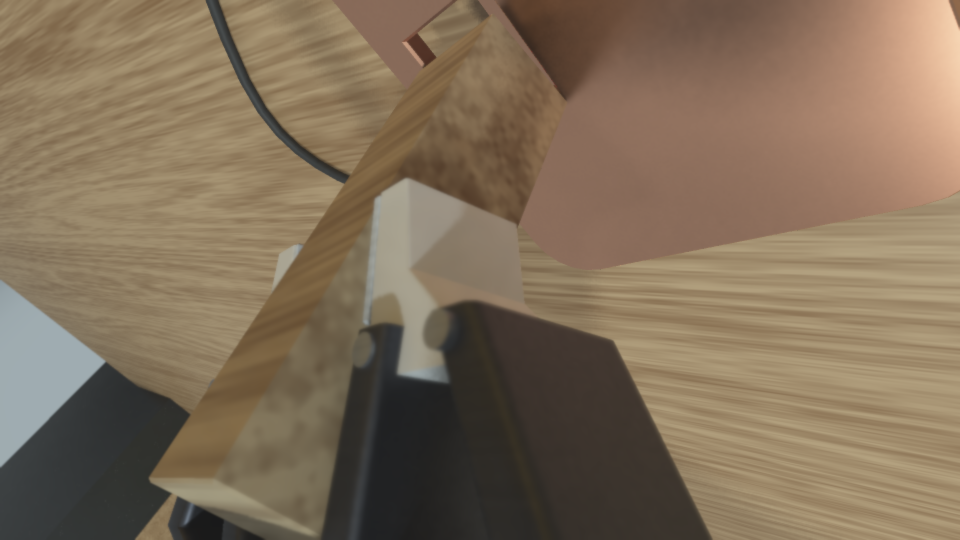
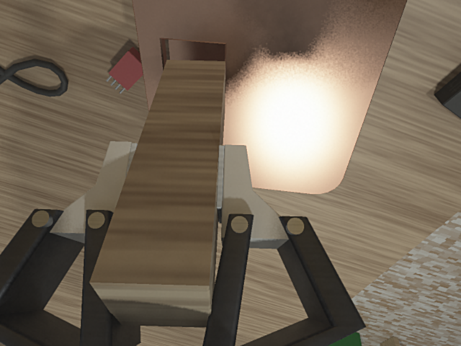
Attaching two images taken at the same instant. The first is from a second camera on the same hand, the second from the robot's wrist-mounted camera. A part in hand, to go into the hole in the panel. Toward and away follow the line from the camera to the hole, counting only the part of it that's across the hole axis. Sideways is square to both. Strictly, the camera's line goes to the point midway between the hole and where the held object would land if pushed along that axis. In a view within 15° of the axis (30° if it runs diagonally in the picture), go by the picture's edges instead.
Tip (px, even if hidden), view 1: [492, 85]
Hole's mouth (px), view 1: [478, 66]
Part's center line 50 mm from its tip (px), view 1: [407, 244]
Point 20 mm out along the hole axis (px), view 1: [435, 115]
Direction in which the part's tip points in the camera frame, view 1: [0.32, -0.76, 0.57]
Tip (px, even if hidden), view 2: [197, 86]
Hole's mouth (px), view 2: [194, 73]
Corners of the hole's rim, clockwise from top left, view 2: [161, 39], [225, 44], [223, 103], [167, 98]
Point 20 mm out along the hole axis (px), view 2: [183, 92]
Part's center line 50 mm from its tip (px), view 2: [184, 161]
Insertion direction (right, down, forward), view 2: [0.12, -0.64, 0.76]
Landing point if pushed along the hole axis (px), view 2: [199, 83]
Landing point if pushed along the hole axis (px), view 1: [497, 79]
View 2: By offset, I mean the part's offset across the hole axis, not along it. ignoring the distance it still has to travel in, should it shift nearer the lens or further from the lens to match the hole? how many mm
nearer the lens, 3 mm
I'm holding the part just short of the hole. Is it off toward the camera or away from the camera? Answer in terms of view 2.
It's off away from the camera.
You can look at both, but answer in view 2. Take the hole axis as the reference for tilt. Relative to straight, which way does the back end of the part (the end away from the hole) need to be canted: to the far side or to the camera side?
Camera side
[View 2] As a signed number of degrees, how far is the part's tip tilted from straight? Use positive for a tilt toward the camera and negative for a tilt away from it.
+2°
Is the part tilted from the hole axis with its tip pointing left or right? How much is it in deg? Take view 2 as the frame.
Left, 8°
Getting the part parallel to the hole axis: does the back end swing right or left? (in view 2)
Left
